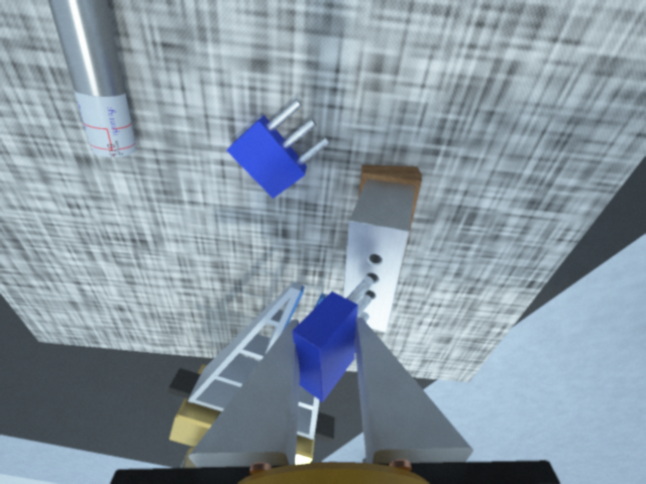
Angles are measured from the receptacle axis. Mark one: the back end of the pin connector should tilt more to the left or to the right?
right
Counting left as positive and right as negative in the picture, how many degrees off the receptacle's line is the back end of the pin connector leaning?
20°
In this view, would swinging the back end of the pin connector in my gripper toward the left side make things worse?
Yes
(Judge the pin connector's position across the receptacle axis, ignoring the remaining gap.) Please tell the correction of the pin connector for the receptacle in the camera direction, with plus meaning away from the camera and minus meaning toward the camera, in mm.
-7 mm
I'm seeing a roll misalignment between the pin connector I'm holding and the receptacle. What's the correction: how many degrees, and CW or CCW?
3° CW
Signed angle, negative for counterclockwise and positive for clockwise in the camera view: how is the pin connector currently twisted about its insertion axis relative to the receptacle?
-3°
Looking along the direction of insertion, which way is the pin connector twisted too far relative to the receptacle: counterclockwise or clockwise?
counterclockwise
